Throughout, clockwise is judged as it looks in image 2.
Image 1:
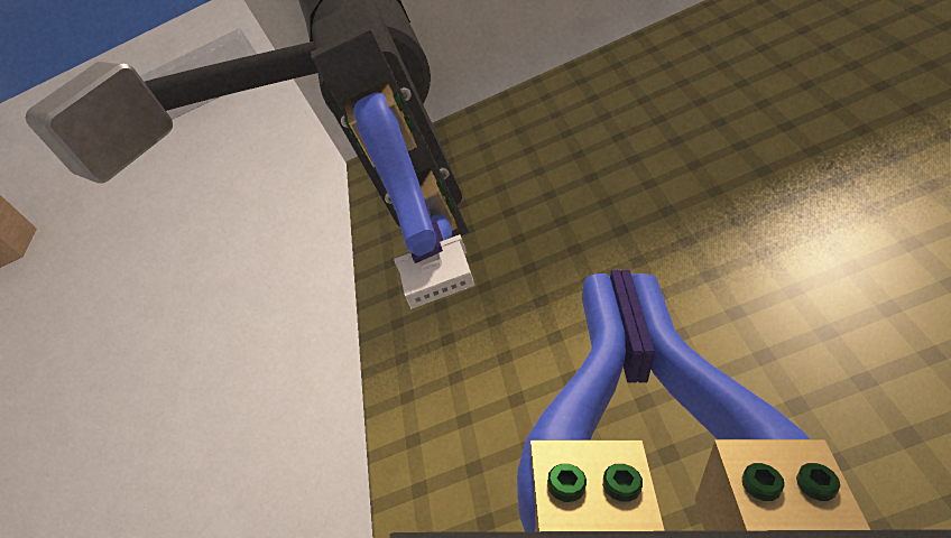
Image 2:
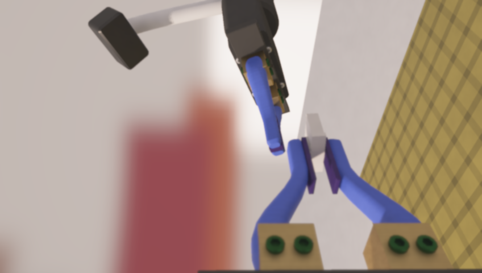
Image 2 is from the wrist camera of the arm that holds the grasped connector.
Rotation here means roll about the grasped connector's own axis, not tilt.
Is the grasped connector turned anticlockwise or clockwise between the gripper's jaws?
Anticlockwise
